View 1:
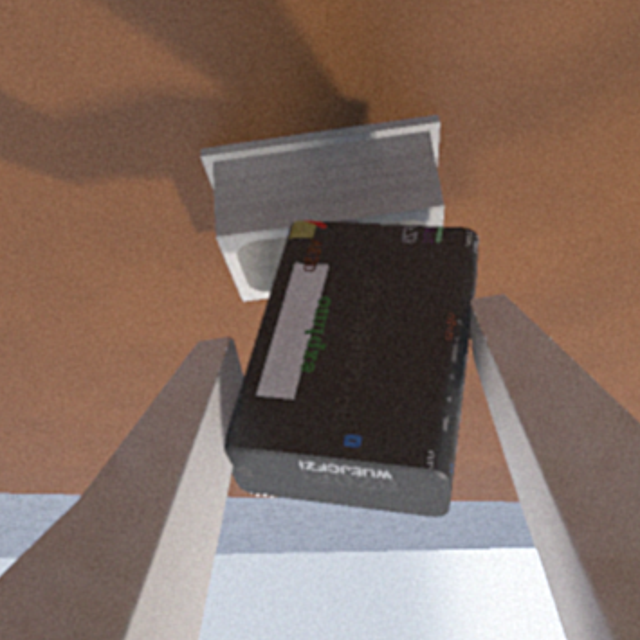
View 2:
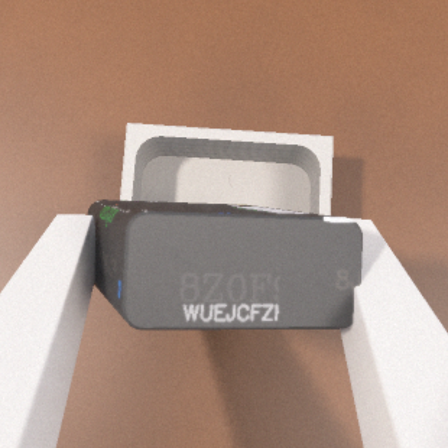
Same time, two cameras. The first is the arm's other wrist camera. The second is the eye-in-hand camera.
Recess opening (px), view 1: (335,258)
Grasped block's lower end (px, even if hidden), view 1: (384,253)
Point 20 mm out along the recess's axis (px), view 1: (344,340)
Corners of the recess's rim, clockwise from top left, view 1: (231,244), (430,216), (427,271), (251,295)
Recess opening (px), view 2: (226,188)
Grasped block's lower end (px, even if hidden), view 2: (174,242)
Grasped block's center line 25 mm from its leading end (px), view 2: (204,254)
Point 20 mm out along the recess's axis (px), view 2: (228,167)
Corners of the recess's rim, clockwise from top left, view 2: (137,134), (321,146), (317,243), (128,230)
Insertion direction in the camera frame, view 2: [0.00, 0.21, 0.98]
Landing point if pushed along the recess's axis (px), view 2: (176,248)
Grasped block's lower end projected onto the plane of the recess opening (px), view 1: (378,214)
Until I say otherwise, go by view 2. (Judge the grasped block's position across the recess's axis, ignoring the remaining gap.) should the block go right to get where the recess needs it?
yes
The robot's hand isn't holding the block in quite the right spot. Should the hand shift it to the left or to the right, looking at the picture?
It should shift it to the right.
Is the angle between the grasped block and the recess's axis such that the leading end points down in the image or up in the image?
Up
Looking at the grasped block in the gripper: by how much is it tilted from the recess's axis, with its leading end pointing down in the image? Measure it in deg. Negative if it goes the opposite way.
-12.2
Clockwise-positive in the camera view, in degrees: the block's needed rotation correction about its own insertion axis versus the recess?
2.9°
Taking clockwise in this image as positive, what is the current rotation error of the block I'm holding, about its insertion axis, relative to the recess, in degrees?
-2.9°
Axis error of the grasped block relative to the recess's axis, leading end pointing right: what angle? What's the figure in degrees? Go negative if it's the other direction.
-14.9
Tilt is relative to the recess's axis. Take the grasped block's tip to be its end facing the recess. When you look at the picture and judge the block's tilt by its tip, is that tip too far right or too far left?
The tip is too far left.
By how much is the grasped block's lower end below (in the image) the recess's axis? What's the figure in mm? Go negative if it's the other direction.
13.5
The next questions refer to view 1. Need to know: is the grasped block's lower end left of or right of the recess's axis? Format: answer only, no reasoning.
Right
